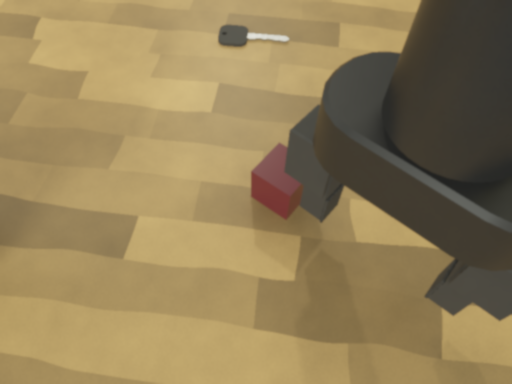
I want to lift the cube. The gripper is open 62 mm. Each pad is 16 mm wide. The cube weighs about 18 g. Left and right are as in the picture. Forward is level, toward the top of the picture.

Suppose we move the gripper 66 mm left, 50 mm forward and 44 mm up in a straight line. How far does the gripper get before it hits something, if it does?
About 7 mm
